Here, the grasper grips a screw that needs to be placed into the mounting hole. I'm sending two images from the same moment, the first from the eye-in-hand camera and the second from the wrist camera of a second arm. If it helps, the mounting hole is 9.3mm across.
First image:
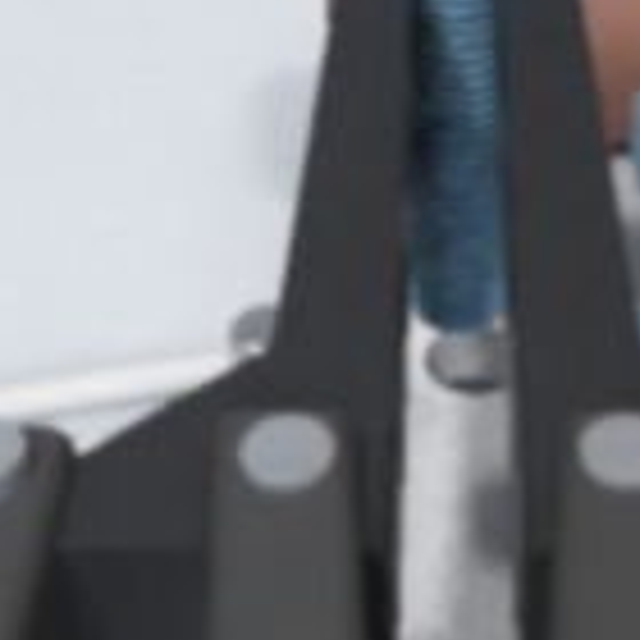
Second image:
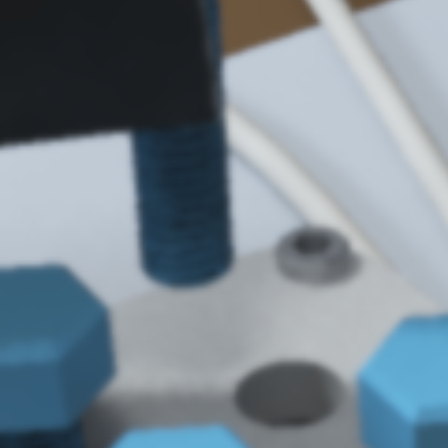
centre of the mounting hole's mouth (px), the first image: [474, 359]
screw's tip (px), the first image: [456, 306]
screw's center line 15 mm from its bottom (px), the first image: [456, 158]
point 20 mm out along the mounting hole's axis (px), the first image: [475, 180]
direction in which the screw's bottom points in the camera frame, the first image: [0.00, 0.90, 0.45]
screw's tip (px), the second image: [187, 263]
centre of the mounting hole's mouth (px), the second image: [289, 393]
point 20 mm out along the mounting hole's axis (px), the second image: [273, 191]
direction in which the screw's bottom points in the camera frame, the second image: [0.07, 0.85, 0.52]
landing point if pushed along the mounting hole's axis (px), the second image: [200, 386]
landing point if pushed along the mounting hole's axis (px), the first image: [456, 418]
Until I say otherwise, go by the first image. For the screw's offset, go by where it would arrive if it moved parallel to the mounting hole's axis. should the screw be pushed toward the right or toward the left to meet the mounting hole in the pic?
toward the right
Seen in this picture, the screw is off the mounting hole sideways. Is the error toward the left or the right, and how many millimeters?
Toward the left, 1.5 mm
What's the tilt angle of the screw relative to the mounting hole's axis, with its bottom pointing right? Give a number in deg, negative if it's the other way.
0.0
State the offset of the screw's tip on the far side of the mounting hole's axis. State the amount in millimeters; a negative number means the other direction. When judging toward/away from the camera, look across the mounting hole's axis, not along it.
-7.5
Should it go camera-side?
No.
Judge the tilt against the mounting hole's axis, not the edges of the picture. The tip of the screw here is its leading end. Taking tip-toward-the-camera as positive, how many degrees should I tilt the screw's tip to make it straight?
-1.6 degrees
